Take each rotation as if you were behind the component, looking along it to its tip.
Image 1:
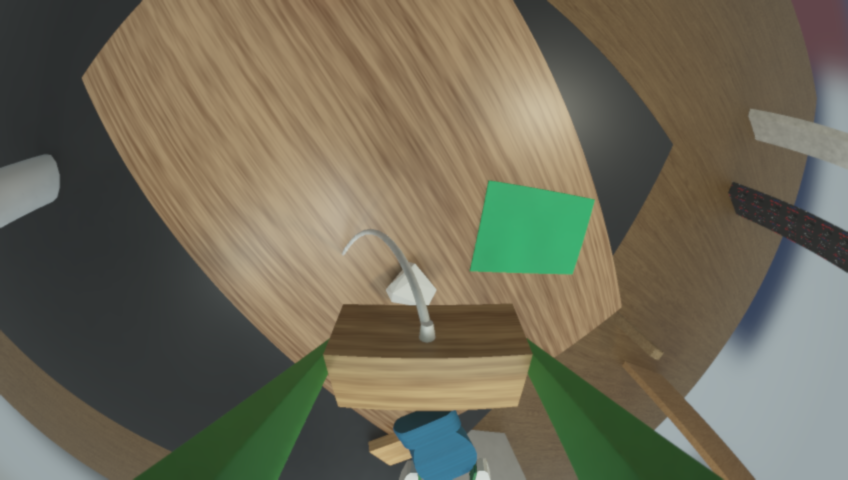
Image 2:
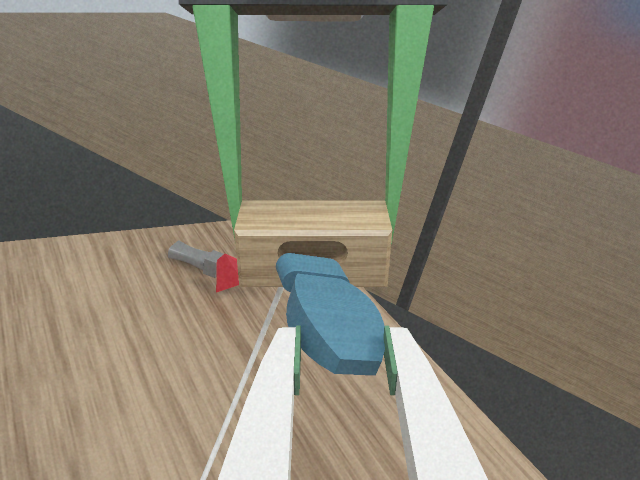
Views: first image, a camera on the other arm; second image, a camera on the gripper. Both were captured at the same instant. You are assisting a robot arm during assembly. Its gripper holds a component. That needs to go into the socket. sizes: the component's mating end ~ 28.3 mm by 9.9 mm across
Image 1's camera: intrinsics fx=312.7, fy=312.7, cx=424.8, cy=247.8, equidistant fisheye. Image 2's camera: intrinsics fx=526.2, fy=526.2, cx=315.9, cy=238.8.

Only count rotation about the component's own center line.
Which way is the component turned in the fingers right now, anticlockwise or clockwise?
clockwise
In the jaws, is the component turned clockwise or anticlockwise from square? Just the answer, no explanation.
clockwise
